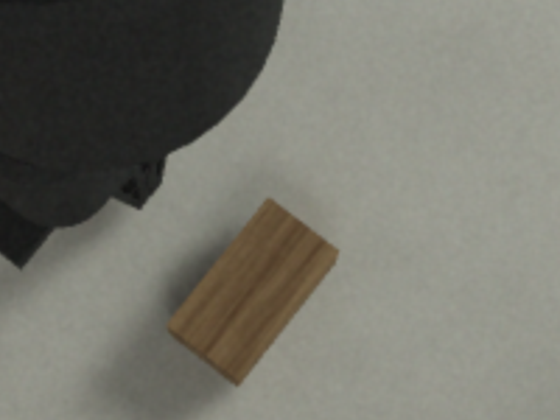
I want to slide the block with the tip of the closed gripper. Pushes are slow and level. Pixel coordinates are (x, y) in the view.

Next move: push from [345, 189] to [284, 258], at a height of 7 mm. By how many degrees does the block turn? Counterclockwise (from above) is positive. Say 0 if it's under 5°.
0
